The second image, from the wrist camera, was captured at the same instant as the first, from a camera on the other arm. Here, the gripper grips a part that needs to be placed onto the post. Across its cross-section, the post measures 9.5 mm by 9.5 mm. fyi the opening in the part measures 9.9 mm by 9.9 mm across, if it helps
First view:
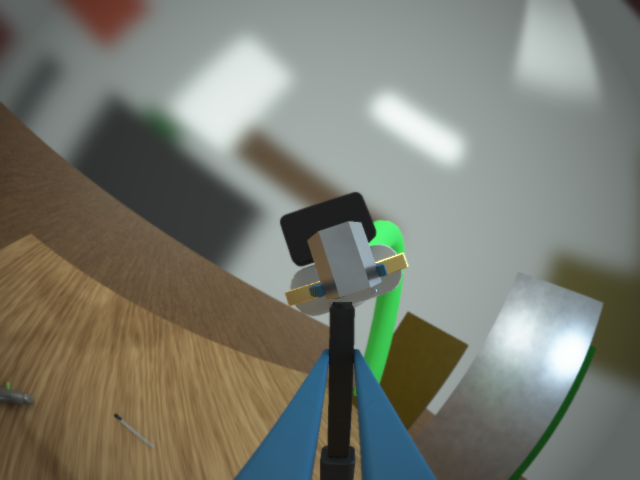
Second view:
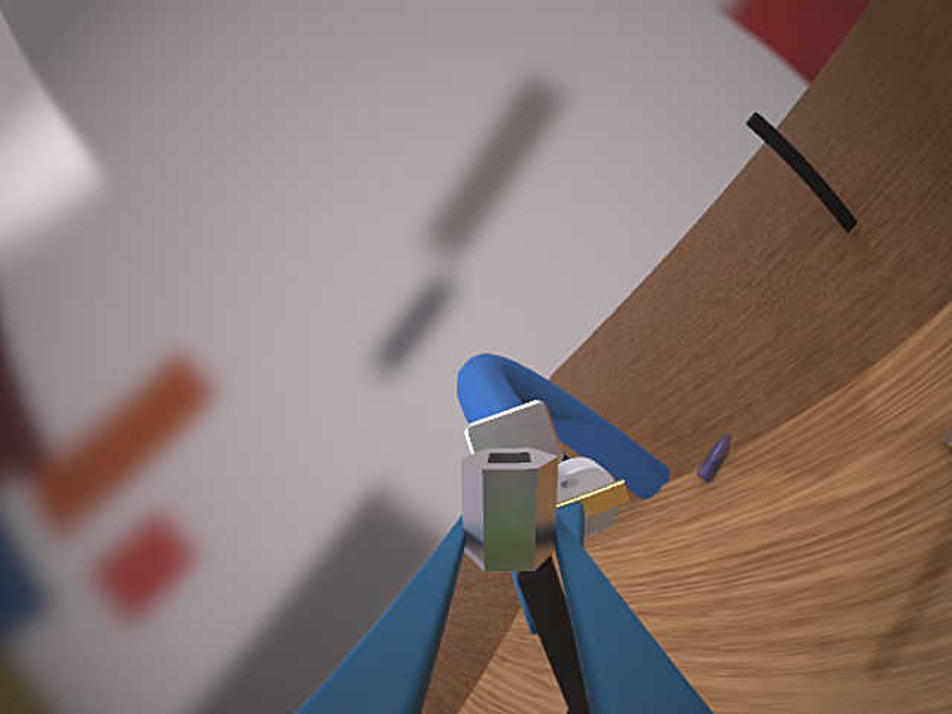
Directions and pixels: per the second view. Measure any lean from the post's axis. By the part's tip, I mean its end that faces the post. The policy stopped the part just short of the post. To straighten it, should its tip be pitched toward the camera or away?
Its tip should be pitched toward the camera.
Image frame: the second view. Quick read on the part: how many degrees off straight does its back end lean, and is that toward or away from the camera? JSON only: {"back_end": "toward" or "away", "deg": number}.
{"back_end": "toward", "deg": 3}
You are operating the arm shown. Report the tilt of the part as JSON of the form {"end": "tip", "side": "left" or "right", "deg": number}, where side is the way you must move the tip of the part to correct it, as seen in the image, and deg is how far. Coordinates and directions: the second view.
{"end": "tip", "side": "right", "deg": 18}
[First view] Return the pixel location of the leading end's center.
[354, 291]
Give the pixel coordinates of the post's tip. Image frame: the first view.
[342, 302]
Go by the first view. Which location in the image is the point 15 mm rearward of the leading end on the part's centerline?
[342, 255]
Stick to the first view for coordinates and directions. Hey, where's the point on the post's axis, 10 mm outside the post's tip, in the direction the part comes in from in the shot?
[342, 277]
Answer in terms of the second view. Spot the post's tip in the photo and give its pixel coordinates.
[532, 561]
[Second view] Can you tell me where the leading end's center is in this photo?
[509, 552]
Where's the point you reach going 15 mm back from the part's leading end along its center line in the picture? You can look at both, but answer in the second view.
[509, 498]
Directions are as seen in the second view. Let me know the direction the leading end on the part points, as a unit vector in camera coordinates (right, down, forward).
[0.03, 1.00, 0.00]
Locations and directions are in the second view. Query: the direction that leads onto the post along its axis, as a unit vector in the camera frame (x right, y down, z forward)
[0.33, 0.94, -0.04]
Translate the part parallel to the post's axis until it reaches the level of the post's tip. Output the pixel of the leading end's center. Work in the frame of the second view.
[514, 565]
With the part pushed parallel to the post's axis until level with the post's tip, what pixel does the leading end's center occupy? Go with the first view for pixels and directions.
[354, 302]
